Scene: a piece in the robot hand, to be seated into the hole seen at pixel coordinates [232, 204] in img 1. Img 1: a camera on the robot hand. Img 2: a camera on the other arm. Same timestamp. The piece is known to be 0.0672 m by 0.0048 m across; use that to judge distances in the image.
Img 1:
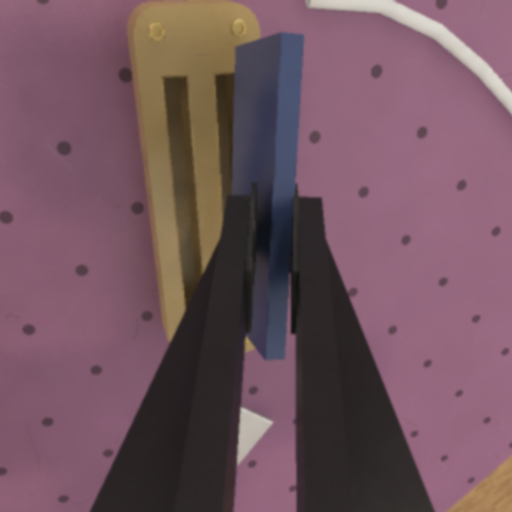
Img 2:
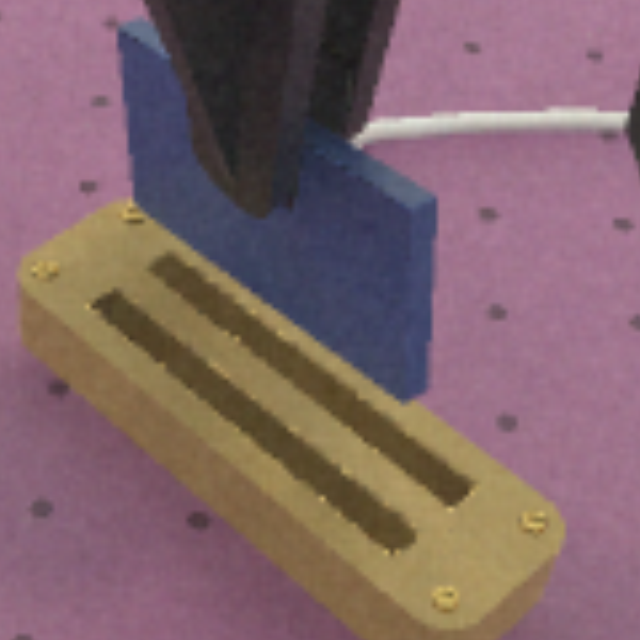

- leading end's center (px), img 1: (240, 190)
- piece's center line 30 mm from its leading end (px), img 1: (275, 207)
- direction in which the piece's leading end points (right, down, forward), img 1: [-0.30, -0.35, 0.89]
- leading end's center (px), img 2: (269, 291)
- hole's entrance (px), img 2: (301, 369)
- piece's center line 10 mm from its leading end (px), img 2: (267, 241)
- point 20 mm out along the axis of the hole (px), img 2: (314, 285)
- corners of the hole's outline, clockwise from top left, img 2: (145, 266), (170, 250), (476, 485), (451, 506)
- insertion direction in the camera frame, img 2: [-0.01, 0.65, 0.76]
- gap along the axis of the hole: 13 mm
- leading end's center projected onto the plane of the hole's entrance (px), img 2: (262, 343)
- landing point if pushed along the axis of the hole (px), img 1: (229, 176)

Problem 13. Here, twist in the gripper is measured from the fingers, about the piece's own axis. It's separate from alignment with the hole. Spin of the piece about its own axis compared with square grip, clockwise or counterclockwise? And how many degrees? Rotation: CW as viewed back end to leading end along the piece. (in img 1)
clockwise, 1 deg

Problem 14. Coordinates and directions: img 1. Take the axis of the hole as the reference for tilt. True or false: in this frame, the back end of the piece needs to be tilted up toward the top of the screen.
False

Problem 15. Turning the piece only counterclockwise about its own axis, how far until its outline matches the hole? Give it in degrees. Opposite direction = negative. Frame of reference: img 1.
7

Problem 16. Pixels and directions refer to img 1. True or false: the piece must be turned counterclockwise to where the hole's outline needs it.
True

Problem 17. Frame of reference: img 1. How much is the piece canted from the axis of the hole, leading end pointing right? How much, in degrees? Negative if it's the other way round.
-1

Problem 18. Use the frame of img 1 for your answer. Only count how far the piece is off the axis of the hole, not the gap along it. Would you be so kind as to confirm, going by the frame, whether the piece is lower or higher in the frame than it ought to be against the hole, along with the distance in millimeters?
Higher, 8 mm
